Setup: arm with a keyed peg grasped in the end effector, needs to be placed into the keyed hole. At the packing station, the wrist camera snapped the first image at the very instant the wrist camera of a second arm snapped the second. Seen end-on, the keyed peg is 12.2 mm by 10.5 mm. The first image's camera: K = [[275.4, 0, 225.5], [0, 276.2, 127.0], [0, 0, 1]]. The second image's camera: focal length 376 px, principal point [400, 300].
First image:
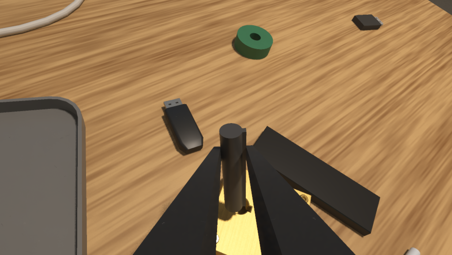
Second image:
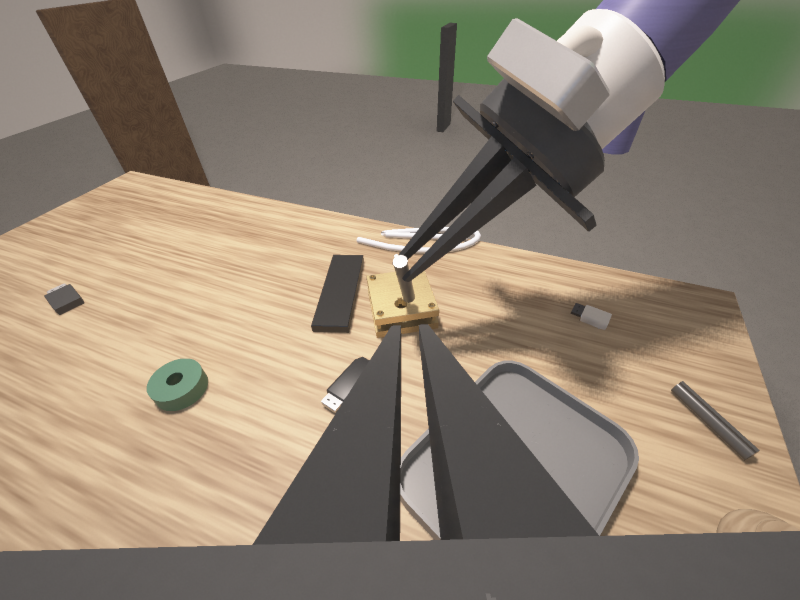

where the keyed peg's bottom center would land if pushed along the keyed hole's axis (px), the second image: [409, 306]
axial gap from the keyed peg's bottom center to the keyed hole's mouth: 11 mm
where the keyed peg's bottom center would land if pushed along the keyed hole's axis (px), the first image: [229, 210]
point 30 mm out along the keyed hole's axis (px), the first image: [253, 186]
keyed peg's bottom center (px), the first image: [233, 204]
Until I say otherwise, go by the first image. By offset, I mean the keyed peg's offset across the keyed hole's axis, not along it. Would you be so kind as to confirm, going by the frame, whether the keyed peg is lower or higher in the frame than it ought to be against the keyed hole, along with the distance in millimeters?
Lower, 4 mm
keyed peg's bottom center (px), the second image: [409, 297]
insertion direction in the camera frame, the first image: [-0.20, 0.56, 0.80]
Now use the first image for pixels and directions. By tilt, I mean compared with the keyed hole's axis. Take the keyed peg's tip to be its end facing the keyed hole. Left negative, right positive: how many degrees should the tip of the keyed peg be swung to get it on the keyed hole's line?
-14°
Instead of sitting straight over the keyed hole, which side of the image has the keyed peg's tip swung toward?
Right
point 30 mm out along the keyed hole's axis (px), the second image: [400, 277]
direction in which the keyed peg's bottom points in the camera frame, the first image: [0.04, 0.77, 0.64]
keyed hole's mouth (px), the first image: [240, 204]
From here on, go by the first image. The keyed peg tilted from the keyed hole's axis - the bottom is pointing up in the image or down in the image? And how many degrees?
15° down
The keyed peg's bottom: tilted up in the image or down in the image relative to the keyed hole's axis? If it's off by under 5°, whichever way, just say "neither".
down
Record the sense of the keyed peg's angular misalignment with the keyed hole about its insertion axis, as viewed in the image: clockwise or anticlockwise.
anticlockwise
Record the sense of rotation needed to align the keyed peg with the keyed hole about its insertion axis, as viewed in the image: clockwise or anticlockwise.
clockwise
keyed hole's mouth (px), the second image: [401, 303]
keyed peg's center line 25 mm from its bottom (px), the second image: [405, 282]
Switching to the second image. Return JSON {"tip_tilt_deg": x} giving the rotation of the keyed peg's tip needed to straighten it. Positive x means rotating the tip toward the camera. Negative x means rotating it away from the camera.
{"tip_tilt_deg": 19}
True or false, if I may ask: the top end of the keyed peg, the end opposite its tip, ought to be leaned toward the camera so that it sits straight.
False
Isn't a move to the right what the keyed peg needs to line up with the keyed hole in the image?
No
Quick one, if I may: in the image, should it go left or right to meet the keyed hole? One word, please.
left
